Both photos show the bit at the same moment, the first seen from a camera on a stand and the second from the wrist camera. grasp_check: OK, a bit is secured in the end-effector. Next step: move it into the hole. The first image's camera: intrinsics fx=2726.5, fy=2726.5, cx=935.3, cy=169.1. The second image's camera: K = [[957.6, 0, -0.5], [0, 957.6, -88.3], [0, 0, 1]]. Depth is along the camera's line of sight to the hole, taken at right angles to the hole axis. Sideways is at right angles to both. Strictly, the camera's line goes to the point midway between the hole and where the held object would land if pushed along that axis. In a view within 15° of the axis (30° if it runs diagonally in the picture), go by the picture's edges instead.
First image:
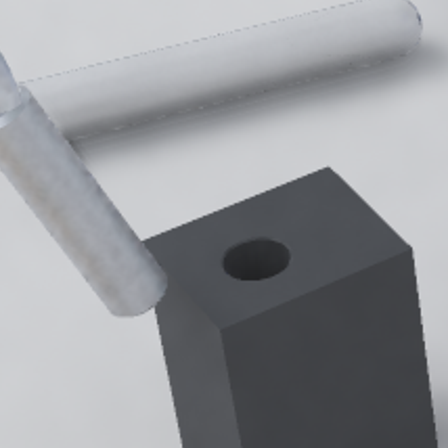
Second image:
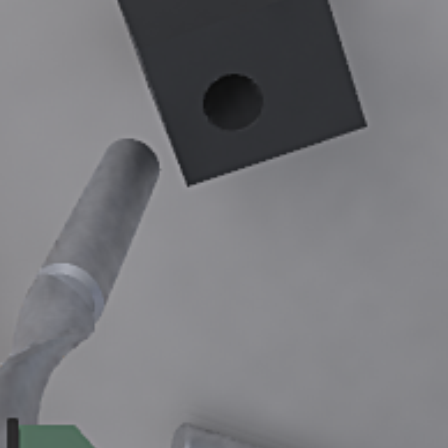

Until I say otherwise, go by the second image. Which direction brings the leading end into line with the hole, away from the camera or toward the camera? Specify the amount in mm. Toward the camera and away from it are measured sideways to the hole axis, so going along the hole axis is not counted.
1.0 mm toward
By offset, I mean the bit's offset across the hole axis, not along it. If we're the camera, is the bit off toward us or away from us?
away from us
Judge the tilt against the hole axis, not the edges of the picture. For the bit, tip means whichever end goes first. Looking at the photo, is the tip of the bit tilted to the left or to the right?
To the right.
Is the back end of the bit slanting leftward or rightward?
It slants leftward.
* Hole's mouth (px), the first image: (256, 258)
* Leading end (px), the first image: (141, 297)
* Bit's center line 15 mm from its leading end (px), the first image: (73, 208)
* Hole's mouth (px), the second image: (233, 103)
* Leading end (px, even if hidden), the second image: (132, 162)
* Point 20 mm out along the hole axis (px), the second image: (276, 175)
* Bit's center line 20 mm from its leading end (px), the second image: (94, 242)
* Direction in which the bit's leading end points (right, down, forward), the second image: [0.34, -0.20, 0.92]
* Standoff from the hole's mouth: 2.8 mm
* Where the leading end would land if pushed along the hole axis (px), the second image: (129, 152)
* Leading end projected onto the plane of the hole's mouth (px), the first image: (145, 316)
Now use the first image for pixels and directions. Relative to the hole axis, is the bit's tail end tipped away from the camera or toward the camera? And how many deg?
0°
